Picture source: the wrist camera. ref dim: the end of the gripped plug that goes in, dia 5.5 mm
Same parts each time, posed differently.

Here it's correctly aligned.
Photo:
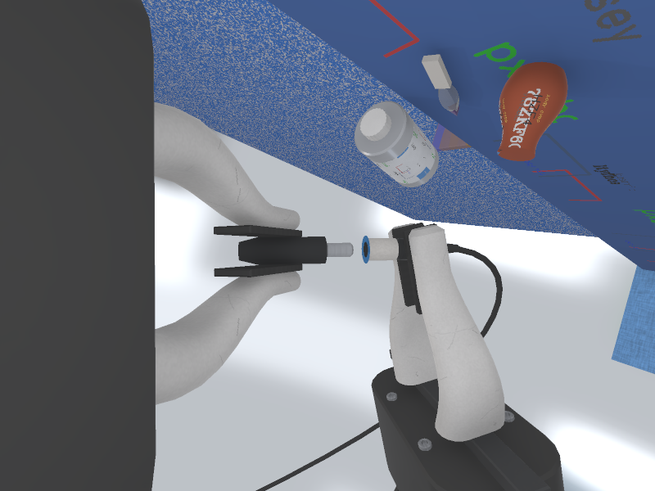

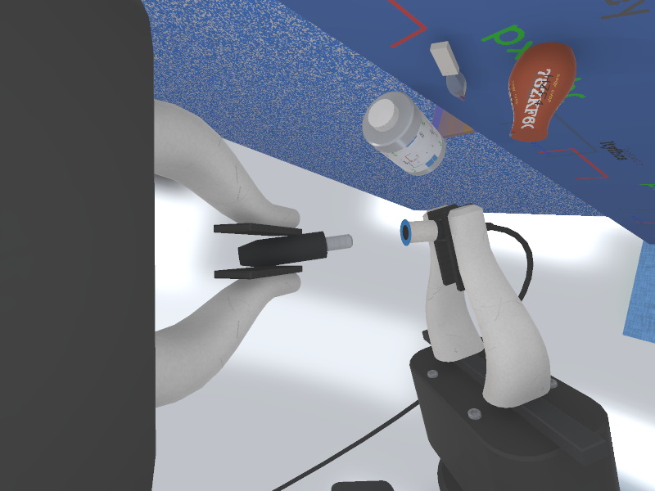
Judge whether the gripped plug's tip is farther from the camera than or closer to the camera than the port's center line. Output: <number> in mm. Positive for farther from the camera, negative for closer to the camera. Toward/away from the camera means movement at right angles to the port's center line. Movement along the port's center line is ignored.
-2.6
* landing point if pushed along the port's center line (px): [408, 236]
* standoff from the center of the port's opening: 23.8 mm
